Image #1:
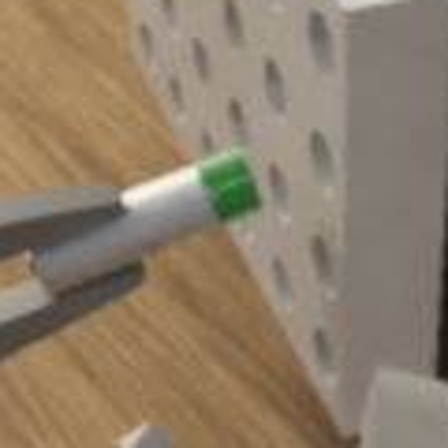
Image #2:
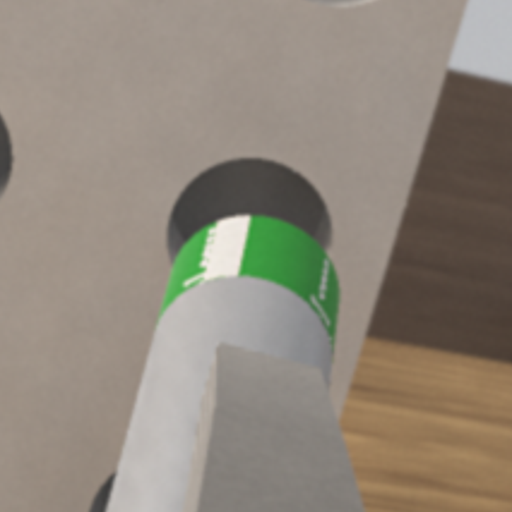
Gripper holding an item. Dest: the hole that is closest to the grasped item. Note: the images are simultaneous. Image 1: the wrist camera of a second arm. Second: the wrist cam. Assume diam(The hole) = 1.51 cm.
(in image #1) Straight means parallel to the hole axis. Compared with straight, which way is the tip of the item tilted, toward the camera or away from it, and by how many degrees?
Toward the camera, 10°

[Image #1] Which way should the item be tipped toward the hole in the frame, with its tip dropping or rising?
dropping

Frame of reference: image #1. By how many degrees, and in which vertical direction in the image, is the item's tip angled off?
8° up

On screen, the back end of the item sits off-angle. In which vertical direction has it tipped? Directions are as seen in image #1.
Down
